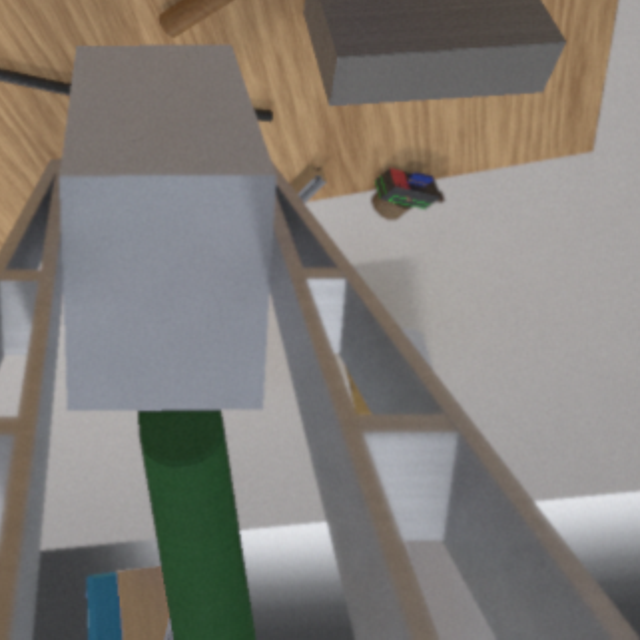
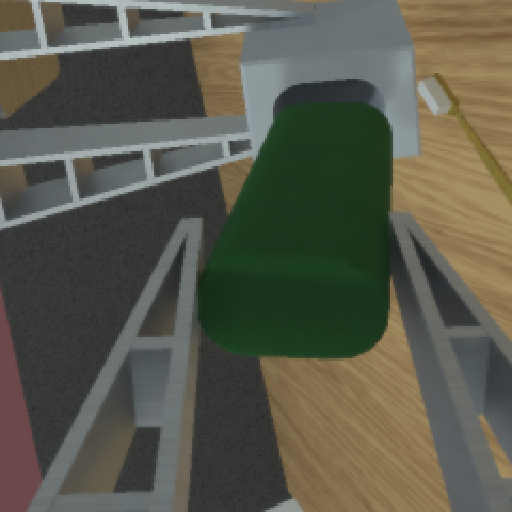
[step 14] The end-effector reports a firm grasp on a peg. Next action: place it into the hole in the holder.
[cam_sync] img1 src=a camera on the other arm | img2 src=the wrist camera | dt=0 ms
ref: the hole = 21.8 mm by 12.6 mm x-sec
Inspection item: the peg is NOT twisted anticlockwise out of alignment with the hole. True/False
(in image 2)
True

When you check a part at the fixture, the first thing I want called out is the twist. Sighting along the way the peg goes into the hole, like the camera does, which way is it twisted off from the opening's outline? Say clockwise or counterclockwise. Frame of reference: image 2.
clockwise

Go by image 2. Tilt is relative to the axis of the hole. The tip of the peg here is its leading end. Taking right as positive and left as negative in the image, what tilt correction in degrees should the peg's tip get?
-6°

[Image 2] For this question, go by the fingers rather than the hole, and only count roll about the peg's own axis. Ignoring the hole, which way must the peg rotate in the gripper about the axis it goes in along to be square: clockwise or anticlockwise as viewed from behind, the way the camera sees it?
clockwise

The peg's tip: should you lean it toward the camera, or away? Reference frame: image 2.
toward

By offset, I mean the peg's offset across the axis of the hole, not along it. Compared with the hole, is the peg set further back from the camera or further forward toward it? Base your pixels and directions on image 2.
Further forward

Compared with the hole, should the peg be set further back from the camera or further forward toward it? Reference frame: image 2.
Further back
